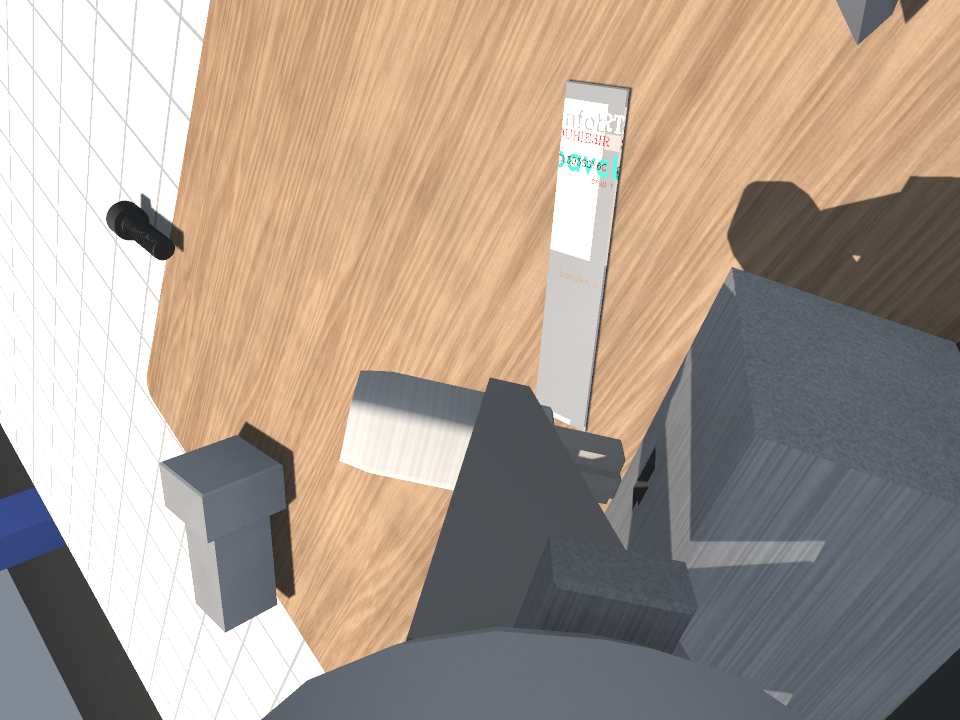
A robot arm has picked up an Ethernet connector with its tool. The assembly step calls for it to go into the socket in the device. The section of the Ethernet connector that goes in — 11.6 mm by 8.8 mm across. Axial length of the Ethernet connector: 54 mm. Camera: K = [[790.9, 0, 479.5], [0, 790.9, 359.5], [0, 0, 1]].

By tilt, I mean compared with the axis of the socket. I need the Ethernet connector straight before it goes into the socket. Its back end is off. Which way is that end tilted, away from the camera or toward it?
Toward the camera.

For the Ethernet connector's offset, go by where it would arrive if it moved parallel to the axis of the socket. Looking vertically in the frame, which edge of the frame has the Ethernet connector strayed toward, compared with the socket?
The bottom edge

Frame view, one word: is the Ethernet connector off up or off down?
down

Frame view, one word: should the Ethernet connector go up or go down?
up

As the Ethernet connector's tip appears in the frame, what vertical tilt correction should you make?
Tip tilted down
